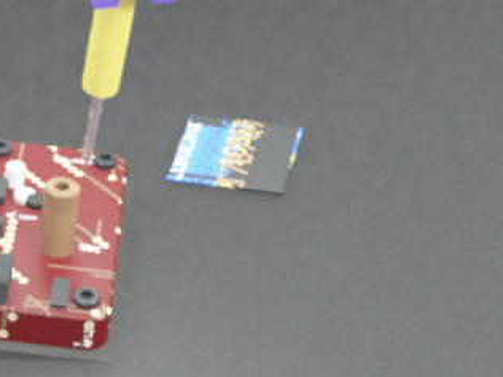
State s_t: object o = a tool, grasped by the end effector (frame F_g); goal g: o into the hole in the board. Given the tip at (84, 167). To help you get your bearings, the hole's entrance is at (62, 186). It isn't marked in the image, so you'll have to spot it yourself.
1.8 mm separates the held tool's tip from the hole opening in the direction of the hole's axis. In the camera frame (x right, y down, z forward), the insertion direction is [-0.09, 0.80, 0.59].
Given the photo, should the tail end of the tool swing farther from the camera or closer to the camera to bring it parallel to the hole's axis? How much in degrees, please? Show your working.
If it were straight, the tool would be seen about 57° from end-on
It's seen about 46° from end-on
Its tail end leans 57 - 46 = 11° closer to the camera, so its tip points farther from the camera
=> 11° farther

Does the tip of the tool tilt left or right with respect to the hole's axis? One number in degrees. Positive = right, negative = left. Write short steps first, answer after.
Tip at (84, 167)
30 mm back along its center line: (104, 62)
If it were straight, that would be at (97, 44)
The difference has a component of 8.8 px right
At about 4.93 px/mm, that's 8.8 / 4.93 = 1.8 mm
Its tail end leans asin(1.8 / 30) = 3° that way, so its tip points left
=> -3

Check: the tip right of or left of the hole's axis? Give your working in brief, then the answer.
Tip at (84, 167), hole at (62, 186)
Gap along the axis ≈ 1.8 mm
Pushed straight in, it lands at (84, 174)
Its miss has a component of 20.8 px right
Scale that way ≈ 4.64 px/mm
Offset = 20.8 / 4.64 = 4.5 mm
=> right

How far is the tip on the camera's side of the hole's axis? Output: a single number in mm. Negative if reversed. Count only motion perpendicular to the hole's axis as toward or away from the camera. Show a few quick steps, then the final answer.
Tip at (84, 167), hole at (62, 186)
Gap along the axis ≈ 1.8 mm
Pushed straight in, it lands at (84, 174)
Its miss has a component of 14.2 px farther from the camera
Scale that way ≈ 2.56 px/mm
Offset = 14.2 / 2.56 = 5.5 mm
=> -5.5

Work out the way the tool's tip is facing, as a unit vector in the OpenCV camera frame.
[-0.14, 0.66, 0.74]

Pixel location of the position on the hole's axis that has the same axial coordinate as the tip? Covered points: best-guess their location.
(62, 179)
